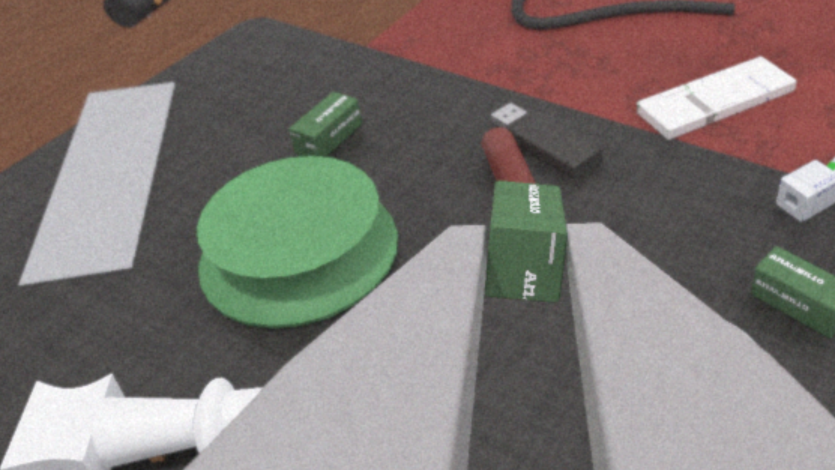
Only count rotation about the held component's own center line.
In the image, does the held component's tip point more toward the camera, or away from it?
Away
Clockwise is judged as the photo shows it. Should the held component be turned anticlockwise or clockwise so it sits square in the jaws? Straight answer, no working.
Anticlockwise
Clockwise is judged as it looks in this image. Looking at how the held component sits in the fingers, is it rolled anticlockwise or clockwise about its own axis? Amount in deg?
Clockwise, 7°
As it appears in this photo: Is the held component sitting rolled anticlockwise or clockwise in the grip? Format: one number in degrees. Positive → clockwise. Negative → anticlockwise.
7
